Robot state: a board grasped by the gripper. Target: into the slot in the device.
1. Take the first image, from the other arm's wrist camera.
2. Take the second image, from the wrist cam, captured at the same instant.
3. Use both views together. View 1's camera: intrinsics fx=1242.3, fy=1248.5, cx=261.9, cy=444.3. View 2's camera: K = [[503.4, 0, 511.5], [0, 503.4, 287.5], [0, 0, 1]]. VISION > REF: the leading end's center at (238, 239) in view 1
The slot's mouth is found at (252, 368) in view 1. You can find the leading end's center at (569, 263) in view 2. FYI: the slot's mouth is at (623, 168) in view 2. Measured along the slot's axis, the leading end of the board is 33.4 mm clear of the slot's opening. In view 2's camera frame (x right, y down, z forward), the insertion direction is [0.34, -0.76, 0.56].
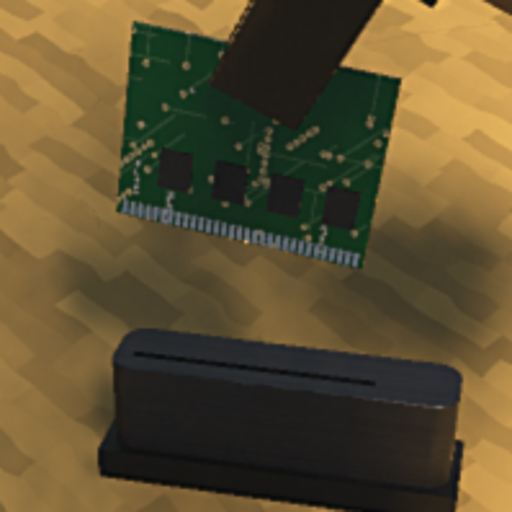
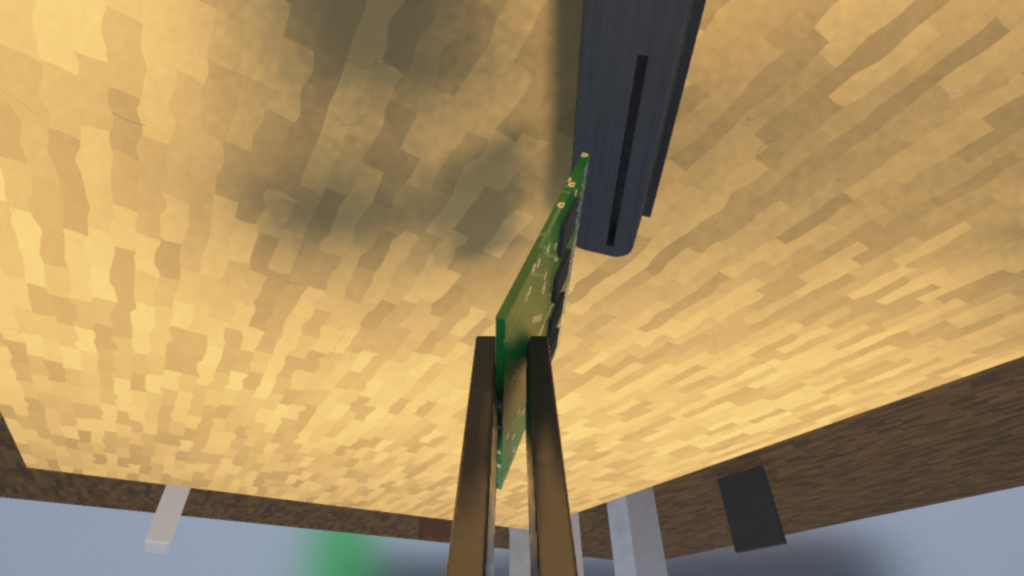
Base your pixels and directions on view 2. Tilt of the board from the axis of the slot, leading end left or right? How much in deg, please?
right, 2°
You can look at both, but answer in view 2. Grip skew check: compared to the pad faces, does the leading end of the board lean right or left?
right
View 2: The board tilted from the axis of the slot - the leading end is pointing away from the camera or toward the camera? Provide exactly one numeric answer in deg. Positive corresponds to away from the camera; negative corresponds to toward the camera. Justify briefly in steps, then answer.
Leading end at (569, 263)
30 mm back along its center line: (530, 353)
If it were straight, that would be at (532, 363)
The difference has a component of 7.2 px toward the camera
At about 2.11 px/mm, that's 7.2 / 2.11 = 3.4 mm
Its rear end leans asin(3.4 / 30) = 7° that way, so its leading end points away from the camera
Answer: 7
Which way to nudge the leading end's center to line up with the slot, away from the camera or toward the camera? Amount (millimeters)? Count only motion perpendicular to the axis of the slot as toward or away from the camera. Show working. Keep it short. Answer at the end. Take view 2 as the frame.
View 2: leading end at (569, 263), slot at (623, 168)
View 1: leading end at (238, 239), slot at (252, 368)
Let g be the gap along the axis, d the offset away from view 2's camera, and s the offset to the right in view 2
s ≈ -4.9 mm
In view 2 it looks 26.0 mm out along the axis: 0.64 g + 0.77 d + 0.02 s = 26.0
In view 1 it looks -4.3 mm across the axis (right is positive): -0.94 d - 0.34 s = -4.3
Solving: g = 33.1 mm, d = 6.3 mm
Answer: toward, 6.3 mm
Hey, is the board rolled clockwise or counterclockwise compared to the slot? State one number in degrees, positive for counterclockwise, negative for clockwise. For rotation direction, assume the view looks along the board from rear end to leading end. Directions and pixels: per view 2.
-1
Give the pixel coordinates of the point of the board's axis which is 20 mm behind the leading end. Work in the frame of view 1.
(249, 164)
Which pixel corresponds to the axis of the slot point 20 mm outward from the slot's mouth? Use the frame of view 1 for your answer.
(253, 300)
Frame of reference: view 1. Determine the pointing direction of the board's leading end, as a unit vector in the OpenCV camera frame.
[-0.14, 0.82, 0.56]
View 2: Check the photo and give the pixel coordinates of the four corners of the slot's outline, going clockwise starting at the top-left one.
(637, 55), (648, 57), (613, 246), (606, 244)
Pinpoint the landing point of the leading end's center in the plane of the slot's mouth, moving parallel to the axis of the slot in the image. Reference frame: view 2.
(601, 179)
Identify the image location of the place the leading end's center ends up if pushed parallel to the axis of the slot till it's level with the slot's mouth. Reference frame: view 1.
(236, 355)
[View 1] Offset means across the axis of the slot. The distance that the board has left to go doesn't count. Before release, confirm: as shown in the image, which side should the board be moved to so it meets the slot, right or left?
Right
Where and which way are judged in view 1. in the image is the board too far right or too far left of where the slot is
too far left
